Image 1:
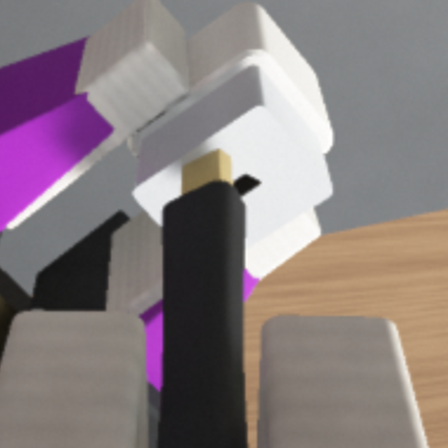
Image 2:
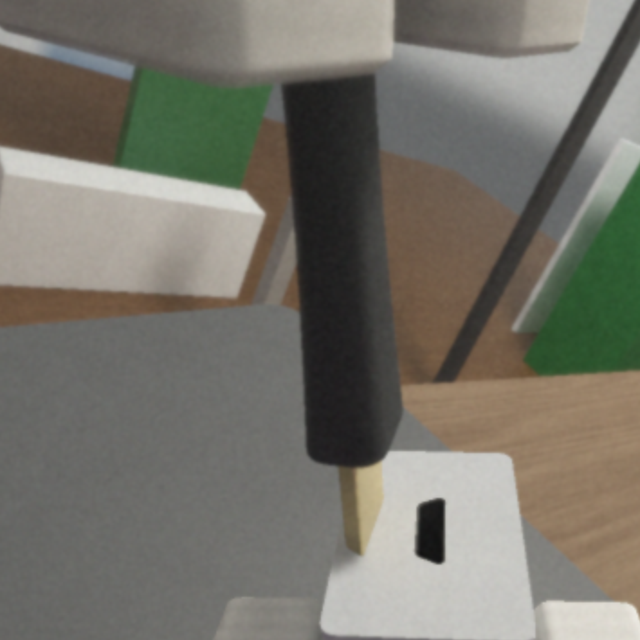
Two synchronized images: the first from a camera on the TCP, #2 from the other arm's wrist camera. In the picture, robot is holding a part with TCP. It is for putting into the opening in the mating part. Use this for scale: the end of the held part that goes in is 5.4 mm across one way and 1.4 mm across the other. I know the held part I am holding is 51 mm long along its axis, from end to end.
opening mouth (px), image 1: (232, 192)
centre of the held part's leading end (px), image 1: (204, 162)
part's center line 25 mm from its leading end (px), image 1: (203, 365)
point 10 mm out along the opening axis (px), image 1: (236, 260)
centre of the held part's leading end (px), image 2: (364, 526)
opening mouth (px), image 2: (430, 528)
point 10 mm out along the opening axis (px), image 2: (430, 406)
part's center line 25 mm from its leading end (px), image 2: (335, 155)
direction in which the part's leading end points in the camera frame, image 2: [0.02, 0.90, 0.44]
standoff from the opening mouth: 0 mm
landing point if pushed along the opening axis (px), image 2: (364, 527)
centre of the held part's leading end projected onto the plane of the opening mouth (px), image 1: (204, 161)

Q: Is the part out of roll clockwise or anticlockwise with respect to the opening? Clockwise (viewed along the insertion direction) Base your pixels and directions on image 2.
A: clockwise

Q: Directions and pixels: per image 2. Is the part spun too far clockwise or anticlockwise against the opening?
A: clockwise

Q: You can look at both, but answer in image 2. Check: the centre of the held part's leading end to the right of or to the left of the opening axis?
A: left

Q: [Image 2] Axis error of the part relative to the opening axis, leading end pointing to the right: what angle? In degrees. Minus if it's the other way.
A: 1

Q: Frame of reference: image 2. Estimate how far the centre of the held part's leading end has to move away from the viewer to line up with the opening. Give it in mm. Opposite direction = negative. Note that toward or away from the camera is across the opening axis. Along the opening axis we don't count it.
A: 0
